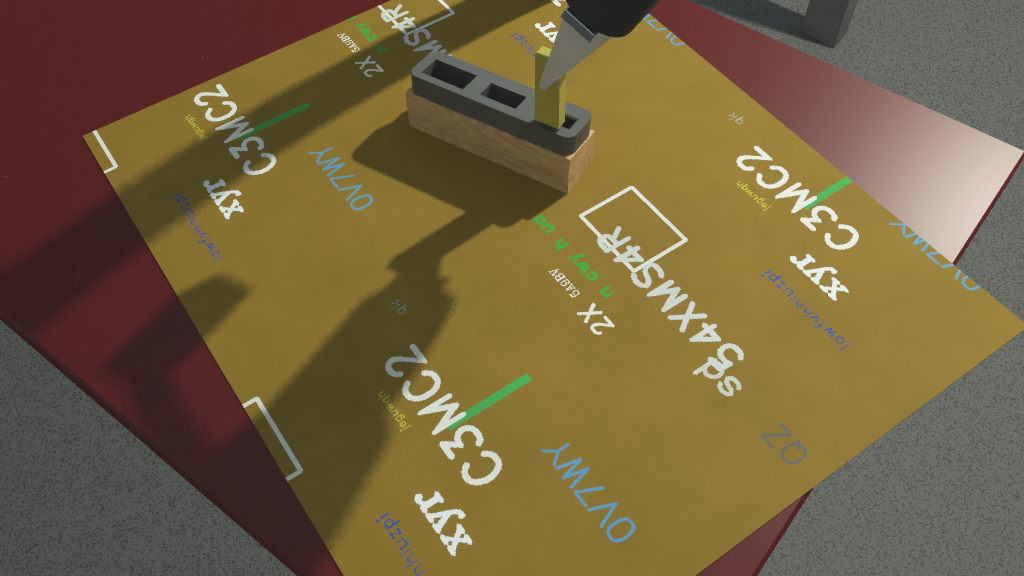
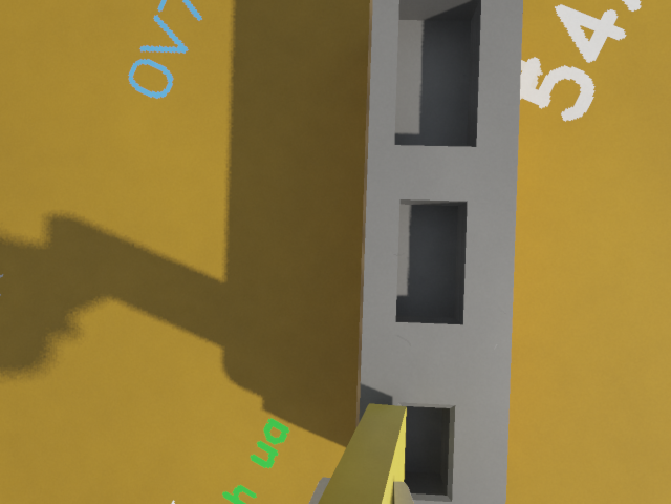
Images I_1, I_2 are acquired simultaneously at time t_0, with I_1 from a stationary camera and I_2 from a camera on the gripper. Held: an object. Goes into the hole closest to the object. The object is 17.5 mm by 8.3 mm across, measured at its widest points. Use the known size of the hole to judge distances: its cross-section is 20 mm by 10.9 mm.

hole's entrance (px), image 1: (559,118)
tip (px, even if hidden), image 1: (550,121)
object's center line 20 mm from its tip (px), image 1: (550,98)
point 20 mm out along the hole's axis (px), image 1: (562,93)
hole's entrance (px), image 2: (425,452)
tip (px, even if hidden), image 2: (386,442)
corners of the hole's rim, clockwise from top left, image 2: (402,407), (450,409), (447,497), (399,494)
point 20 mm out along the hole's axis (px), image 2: (434,487)
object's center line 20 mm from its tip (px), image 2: (376,475)
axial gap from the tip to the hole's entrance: 2 mm
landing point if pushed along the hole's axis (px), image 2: (386,439)
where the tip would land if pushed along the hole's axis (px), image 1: (549,124)
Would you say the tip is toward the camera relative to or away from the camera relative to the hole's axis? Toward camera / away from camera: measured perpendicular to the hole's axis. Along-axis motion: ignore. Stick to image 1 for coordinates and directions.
toward
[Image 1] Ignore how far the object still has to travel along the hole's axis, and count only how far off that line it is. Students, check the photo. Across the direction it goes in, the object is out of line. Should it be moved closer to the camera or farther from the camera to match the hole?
Farther
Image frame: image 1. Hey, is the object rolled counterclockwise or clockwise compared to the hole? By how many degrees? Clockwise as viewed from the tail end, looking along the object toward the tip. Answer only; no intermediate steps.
0°
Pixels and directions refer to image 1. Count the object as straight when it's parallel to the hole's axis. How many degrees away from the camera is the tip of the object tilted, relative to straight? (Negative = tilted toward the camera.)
6°
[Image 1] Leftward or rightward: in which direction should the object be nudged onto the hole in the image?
Rightward
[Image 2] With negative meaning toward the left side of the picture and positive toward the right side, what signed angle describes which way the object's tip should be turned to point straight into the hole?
-7°
